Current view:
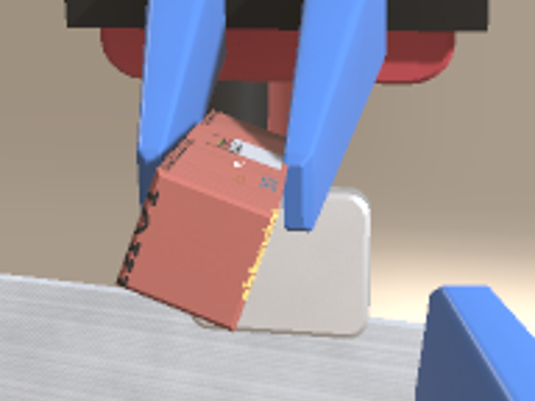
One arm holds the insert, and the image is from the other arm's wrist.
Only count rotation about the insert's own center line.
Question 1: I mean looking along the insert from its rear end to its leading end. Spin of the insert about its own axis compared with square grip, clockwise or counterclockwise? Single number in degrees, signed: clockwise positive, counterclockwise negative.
-19

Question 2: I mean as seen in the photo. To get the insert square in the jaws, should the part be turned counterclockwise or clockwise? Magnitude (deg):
19° counterclockwise

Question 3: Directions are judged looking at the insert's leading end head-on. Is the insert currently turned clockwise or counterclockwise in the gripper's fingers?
clockwise

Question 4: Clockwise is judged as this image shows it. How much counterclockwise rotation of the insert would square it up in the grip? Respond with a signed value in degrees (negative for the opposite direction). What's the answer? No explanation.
19
